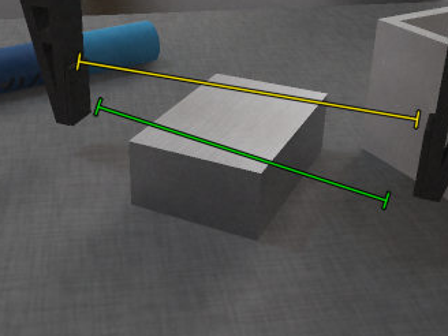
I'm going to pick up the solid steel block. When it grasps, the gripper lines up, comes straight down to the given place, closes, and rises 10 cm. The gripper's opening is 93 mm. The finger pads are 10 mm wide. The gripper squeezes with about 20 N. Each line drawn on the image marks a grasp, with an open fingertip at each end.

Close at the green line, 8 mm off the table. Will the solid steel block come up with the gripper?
Yes
